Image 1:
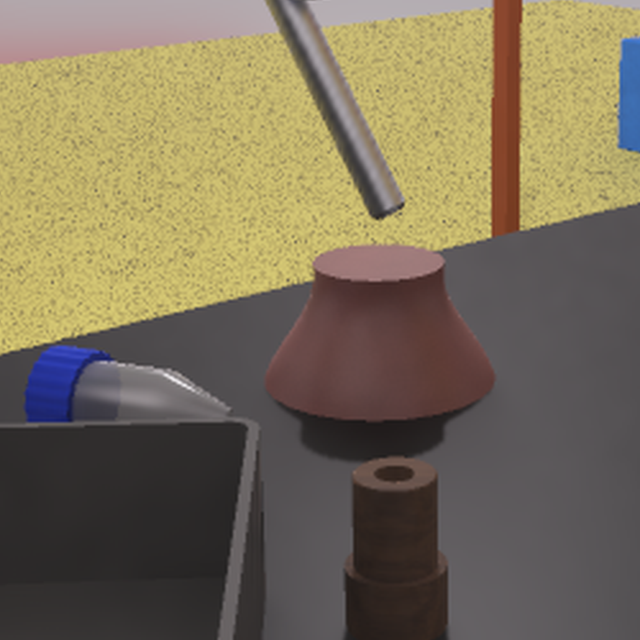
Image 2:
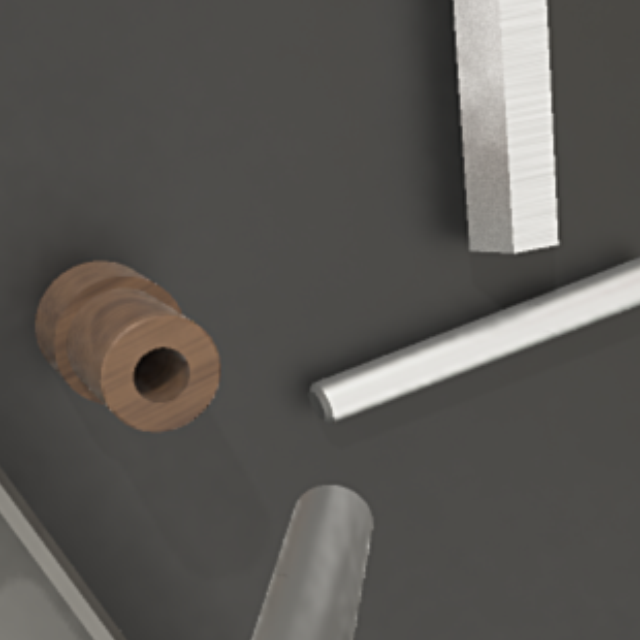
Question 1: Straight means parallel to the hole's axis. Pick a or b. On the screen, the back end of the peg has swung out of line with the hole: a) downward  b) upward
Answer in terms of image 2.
a

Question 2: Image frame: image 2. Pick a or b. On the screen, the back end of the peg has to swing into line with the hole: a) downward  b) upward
b

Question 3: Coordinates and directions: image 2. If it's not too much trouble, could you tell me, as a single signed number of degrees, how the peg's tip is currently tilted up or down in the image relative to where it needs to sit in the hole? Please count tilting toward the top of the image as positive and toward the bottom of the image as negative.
+2°

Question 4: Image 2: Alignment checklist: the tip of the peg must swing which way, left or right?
left

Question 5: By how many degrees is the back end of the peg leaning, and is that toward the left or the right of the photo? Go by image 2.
30°, toward the left.
